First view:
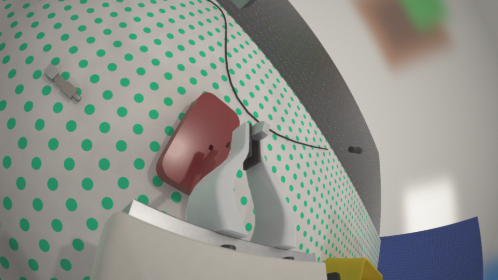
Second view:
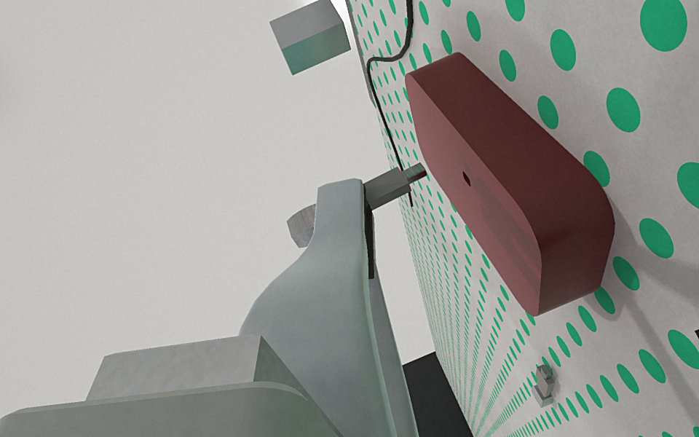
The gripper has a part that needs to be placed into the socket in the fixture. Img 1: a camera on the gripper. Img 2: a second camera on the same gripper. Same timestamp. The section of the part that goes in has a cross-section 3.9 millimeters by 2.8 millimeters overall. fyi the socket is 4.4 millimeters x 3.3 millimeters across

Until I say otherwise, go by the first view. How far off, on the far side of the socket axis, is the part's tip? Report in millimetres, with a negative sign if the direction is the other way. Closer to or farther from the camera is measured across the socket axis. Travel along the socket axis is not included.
6.5
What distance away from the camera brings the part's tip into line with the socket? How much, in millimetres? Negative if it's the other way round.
-6.5
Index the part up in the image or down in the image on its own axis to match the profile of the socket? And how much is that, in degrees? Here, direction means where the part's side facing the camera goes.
Hard to tell from this view: probably between 24° up and 19° down. I'd look again from closer, or from another side.
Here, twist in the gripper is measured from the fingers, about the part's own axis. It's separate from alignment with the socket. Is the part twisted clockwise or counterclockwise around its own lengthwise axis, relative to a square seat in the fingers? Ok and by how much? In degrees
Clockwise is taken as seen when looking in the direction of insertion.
Unclear from this view: probably between 32° clockwise and 11° counterclockwise. A closer look or another angle would help.
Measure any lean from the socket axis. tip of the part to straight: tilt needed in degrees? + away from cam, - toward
-3°
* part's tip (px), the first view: (227, 145)
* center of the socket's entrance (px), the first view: (211, 147)
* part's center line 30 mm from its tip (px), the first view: (256, 132)
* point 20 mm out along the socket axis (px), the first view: (227, 139)
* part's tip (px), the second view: (423, 168)
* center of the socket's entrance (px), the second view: (466, 178)
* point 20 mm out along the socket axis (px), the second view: (398, 208)
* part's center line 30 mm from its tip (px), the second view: (321, 220)
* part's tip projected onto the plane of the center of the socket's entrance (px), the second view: (458, 153)
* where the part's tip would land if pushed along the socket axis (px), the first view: (219, 149)
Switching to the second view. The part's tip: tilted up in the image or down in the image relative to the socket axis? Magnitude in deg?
up, 3°
